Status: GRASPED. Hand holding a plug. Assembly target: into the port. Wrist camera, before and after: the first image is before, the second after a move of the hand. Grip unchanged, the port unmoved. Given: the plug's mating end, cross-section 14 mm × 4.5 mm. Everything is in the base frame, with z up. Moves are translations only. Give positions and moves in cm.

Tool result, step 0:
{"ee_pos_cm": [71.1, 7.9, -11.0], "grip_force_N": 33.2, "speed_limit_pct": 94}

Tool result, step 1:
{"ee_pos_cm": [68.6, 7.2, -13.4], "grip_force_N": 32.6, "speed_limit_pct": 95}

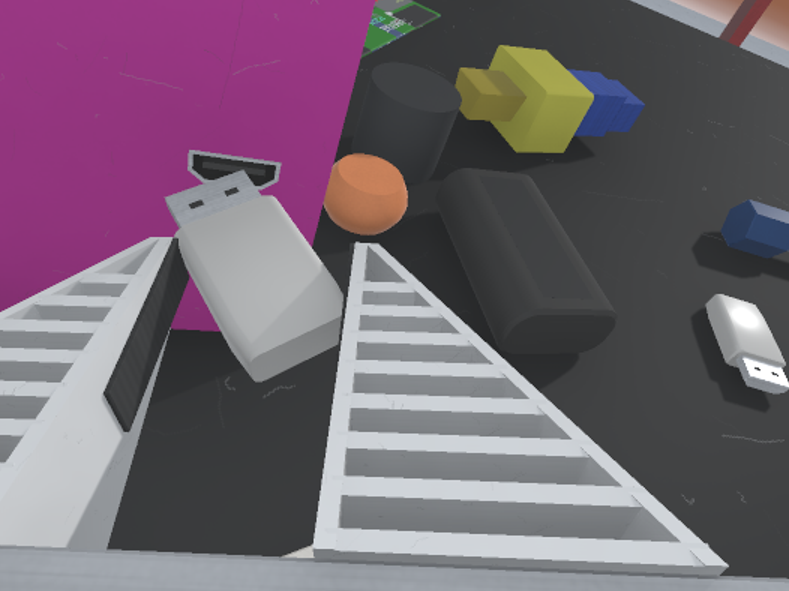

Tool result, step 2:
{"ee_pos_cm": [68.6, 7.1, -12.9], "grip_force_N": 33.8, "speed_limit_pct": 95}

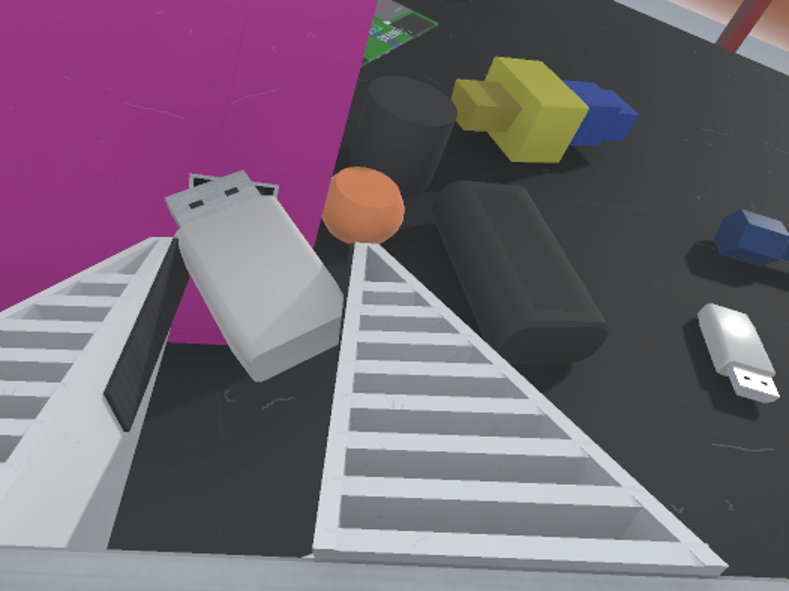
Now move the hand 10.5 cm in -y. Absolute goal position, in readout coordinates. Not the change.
[68.6, -3.4, -12.9]

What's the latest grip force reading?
33.8 N
